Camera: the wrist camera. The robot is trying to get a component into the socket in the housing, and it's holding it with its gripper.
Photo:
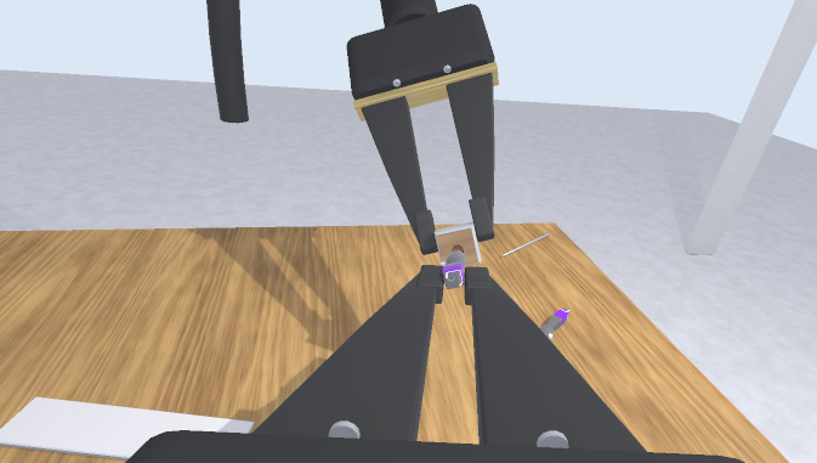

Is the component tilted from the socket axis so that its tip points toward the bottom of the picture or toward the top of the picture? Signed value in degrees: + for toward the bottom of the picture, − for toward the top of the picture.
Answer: 0

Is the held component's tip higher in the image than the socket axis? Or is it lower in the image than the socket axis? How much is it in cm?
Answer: 0.01 cm lower

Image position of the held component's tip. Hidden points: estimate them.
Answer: (456, 254)

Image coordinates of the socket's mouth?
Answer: (457, 250)

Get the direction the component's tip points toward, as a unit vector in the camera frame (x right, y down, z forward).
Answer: [0.05, -0.22, 0.97]

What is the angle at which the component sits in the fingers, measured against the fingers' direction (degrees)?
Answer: 6

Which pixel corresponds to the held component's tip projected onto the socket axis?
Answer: (456, 254)

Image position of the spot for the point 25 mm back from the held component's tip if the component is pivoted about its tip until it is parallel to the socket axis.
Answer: (455, 263)
